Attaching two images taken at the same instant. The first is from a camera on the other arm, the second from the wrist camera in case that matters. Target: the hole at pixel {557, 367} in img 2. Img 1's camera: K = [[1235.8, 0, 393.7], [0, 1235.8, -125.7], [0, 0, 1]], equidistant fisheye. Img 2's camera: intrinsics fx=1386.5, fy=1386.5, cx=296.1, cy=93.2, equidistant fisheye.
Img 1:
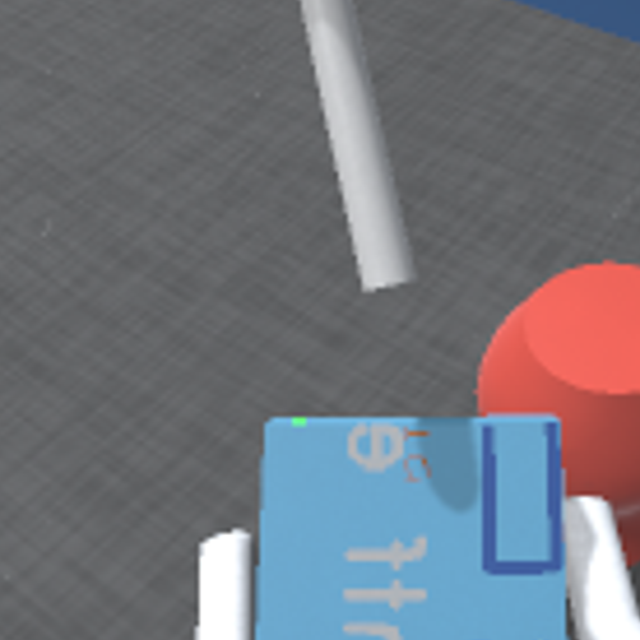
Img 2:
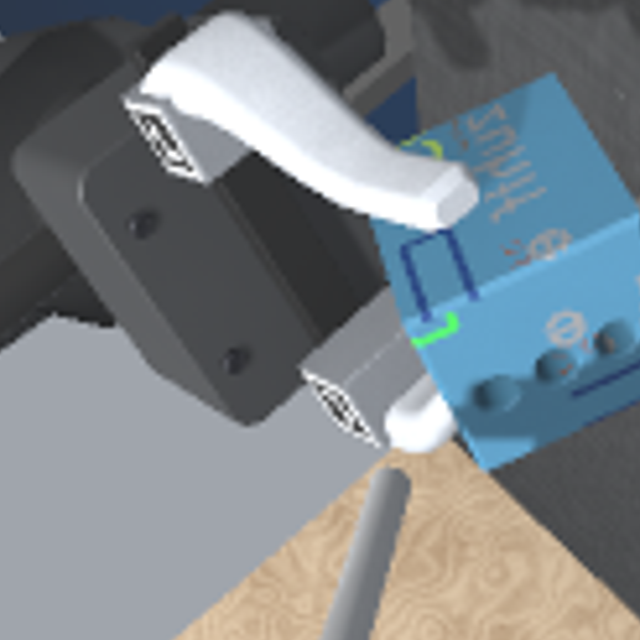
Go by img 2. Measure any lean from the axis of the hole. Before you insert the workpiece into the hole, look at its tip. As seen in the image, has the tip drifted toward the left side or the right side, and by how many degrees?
The right side, 17 degrees
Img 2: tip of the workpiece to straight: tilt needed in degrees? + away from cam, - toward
-11°
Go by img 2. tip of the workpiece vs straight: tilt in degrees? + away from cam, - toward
+11°
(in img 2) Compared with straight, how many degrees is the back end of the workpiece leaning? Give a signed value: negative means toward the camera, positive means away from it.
-11°
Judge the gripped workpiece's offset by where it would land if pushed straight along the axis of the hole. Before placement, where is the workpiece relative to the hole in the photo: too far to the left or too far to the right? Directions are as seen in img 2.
It's too far to the left.
